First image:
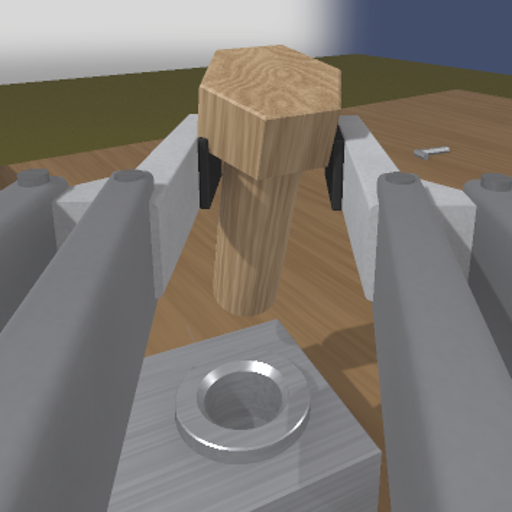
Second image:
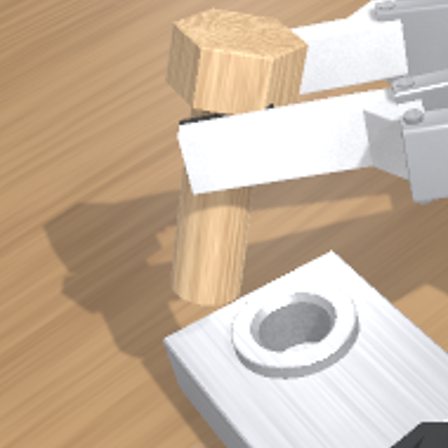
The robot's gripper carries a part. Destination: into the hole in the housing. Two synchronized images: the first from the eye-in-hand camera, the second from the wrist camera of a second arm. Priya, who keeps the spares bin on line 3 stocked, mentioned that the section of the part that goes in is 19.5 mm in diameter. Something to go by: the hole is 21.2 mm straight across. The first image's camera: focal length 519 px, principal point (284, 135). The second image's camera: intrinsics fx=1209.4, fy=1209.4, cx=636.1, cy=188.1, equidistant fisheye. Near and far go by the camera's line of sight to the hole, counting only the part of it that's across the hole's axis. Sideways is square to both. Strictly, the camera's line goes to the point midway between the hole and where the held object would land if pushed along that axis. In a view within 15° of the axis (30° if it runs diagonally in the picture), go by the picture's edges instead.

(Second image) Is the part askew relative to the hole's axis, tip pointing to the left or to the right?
left

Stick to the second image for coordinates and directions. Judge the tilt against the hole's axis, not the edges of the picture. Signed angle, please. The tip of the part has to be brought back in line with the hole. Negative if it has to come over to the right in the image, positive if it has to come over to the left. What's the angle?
-20°

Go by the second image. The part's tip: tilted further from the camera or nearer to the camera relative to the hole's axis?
nearer

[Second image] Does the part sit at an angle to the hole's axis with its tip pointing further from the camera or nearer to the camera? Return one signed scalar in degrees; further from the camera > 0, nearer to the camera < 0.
-5
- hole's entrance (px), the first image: (243, 392)
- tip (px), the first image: (245, 288)
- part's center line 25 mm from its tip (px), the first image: (253, 230)
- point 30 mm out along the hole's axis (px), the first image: (241, 295)
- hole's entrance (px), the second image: (293, 321)
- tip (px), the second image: (205, 286)
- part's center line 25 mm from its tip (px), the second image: (215, 205)
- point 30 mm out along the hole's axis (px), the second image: (271, 238)
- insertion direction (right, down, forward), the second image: [0.02, 0.81, 0.59]
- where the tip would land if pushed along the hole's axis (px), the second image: (221, 336)
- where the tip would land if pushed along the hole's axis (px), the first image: (246, 341)
